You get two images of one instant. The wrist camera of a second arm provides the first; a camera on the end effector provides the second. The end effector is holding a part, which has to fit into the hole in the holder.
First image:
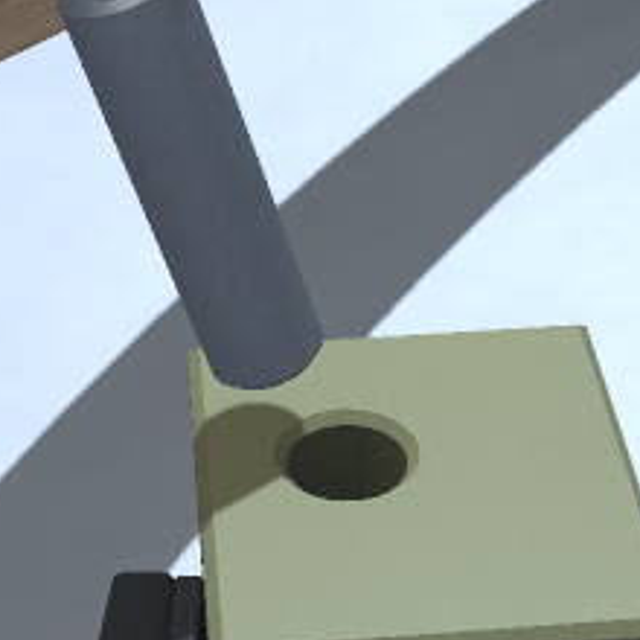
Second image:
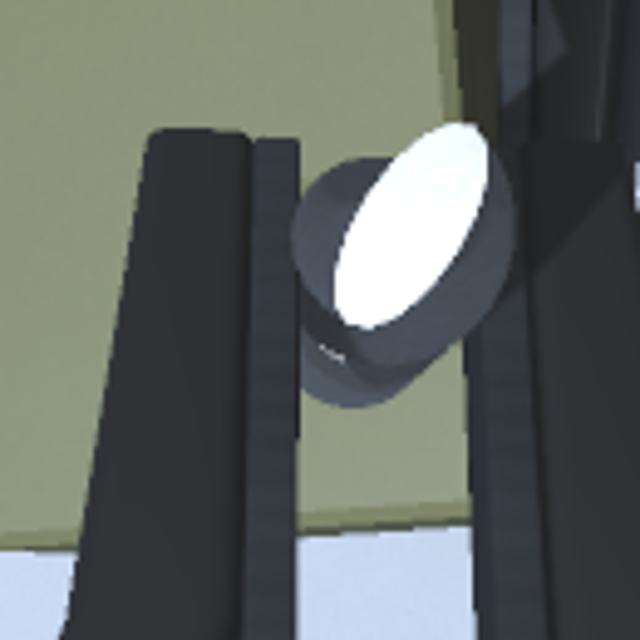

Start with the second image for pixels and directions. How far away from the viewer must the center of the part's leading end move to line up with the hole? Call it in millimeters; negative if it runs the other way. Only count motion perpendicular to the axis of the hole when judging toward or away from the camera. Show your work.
The second image: leading end at [351, 332], hole at [286, 267]
The first image: leading end at [270, 359], hole at [346, 453]
Let g be the gap along the axis, d the offset away from the second image's camera, and s the offset downward in the second image
s ≈ 2.5 mm
In the second image it looks -4.5 mm out along the axis: 0.28 g + 0.96 d - 0.02 s = -4.5
In the first image it looks 6.7 mm out along the axis: 0.78 g - 0.16 d + 0.61 s = 6.7
Solving: g = 5.4 mm, d = -6.2 mm
So: 6.2
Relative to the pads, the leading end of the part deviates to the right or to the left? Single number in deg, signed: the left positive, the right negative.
0
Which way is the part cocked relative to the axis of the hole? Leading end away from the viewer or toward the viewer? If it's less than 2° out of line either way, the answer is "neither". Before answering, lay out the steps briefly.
Leading end at [351, 332]
50 mm back along its center line: [388, 265]
If it were straight, that would be at [50, 253]
The difference has a component of 314.5 px toward the viewer
At about 22.74 px/mm, that's 314.5 / 22.74 = 13.8 mm
Its rear end leans asin(13.8 / 50) = 16° that way, so its leading end points away from the viewer
So: away
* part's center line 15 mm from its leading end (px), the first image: [201, 186]
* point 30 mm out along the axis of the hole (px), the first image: [345, 80]
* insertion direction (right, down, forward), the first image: [0.00, 0.78, 0.62]
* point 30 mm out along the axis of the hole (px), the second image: [122, 216]
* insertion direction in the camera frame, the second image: [0.32, 0.19, 0.93]
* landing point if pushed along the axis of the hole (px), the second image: [375, 338]
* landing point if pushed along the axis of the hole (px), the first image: [272, 419]
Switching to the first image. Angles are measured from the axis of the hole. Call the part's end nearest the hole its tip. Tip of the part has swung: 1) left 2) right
2
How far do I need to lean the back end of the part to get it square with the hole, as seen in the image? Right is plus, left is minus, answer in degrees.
17°
